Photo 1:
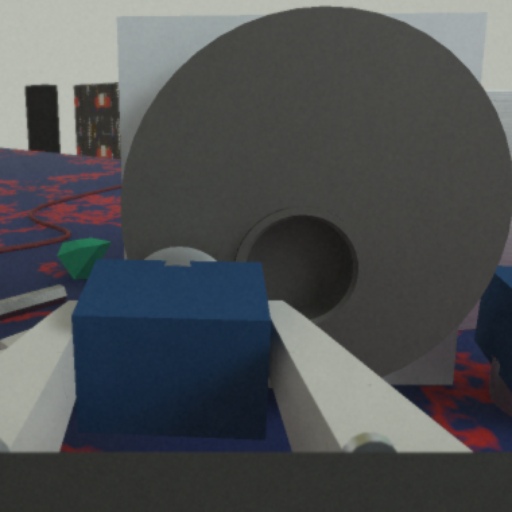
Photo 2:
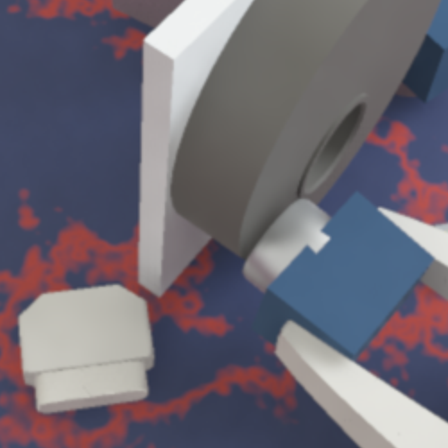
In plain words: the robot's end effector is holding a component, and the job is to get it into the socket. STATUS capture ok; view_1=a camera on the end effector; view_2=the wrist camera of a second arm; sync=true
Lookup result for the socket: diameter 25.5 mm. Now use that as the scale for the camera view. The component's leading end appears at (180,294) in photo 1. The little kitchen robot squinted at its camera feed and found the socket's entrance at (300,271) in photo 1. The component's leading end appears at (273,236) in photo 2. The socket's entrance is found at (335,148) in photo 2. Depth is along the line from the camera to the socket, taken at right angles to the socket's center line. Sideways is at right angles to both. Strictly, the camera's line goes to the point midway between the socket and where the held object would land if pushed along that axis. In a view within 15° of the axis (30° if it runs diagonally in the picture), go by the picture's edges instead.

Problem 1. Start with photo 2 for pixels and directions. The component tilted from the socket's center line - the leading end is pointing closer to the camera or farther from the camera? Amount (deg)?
closer, 1 degree
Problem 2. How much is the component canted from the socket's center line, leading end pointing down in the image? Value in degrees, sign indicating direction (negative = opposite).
-5
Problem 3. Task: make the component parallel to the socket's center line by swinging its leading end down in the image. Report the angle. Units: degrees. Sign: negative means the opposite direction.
5
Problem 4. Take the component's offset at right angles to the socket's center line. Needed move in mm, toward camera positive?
-10 mm
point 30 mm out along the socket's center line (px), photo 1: (342,328)
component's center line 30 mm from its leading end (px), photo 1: (171,366)
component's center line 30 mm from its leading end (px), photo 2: (371,314)
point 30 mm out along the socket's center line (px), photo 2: (437,213)
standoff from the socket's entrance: 1 mm
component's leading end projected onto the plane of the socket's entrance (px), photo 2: (269,233)
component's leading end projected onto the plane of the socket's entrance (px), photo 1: (180,292)
